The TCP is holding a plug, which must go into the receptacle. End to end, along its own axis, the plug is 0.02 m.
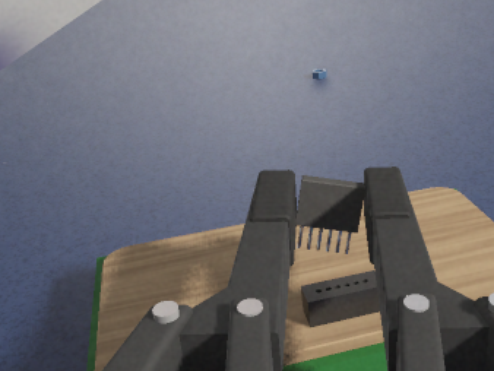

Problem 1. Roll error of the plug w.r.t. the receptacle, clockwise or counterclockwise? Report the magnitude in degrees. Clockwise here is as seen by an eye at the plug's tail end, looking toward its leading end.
15° clockwise
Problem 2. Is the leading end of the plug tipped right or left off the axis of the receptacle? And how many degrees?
13° left
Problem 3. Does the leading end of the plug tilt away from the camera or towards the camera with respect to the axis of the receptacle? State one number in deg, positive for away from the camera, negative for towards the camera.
-3
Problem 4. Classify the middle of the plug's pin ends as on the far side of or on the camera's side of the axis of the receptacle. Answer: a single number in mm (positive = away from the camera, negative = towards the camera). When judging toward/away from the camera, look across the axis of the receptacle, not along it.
+5
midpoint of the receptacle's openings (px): [342, 285]
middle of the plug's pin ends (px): [322, 250]
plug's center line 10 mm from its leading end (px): [328, 216]
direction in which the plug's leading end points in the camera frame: [-0.14, 0.91, 0.39]
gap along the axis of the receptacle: 8 mm
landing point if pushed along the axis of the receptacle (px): [325, 276]
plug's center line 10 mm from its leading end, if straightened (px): [319, 217]
